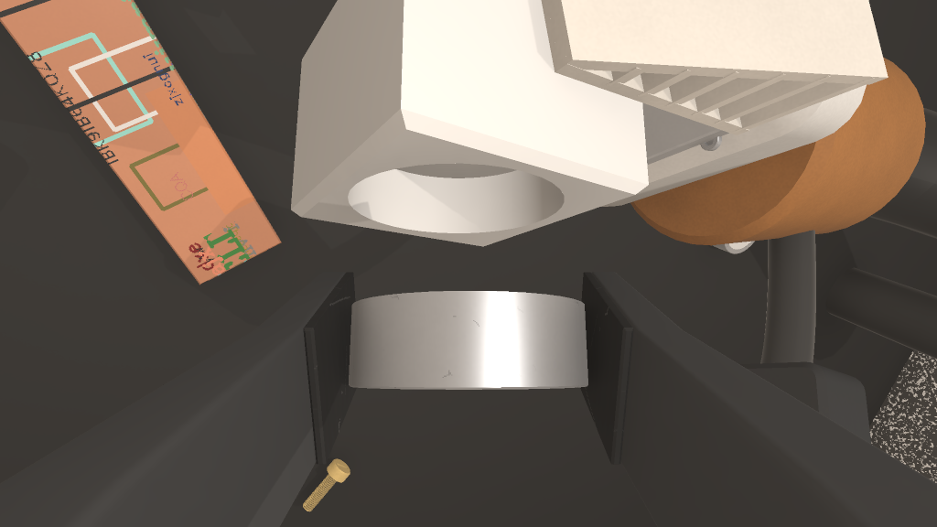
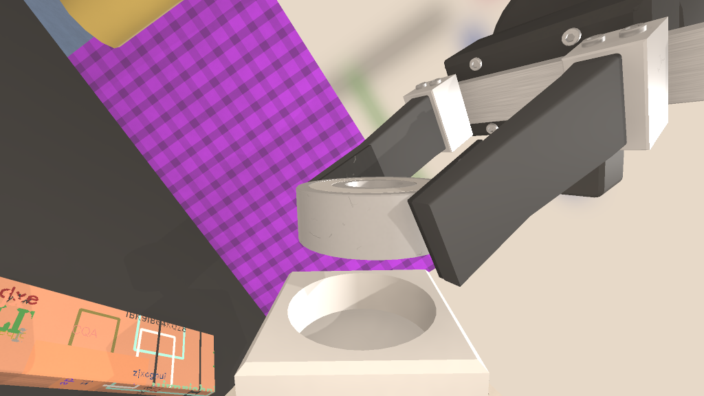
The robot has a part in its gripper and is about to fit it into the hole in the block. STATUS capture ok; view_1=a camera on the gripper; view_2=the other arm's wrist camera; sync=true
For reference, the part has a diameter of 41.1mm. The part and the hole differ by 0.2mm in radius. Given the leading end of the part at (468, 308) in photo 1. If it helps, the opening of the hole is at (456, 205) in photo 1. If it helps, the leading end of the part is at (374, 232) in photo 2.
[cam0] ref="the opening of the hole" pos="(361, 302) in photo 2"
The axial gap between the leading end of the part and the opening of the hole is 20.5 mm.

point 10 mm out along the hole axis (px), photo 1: (456, 255)
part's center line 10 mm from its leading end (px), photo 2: (373, 197)
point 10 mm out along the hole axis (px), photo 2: (360, 269)
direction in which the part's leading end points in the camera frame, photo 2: [0.02, 0.99, 0.16]
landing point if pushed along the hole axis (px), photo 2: (375, 302)
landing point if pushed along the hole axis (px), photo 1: (468, 200)
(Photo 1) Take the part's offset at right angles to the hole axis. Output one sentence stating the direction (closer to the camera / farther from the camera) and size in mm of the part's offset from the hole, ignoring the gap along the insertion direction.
The part is 3.2 mm closer to the camera.
